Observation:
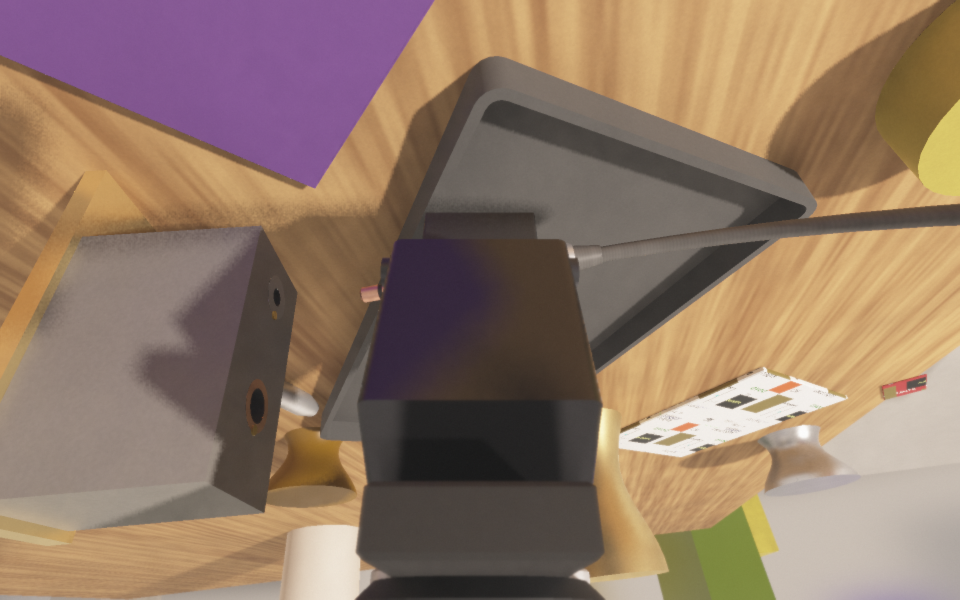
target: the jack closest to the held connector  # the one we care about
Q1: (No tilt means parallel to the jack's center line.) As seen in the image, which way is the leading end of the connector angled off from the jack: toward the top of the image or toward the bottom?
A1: bottom
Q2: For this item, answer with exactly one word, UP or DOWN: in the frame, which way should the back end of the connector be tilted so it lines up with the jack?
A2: DOWN
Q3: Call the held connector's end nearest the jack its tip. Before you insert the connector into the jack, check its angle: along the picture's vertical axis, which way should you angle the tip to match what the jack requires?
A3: Up
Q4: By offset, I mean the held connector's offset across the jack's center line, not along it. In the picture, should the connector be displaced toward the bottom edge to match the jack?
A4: No
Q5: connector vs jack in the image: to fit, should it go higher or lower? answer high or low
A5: high
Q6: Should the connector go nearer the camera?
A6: No
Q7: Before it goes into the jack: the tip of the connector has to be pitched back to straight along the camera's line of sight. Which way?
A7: Toward the lens
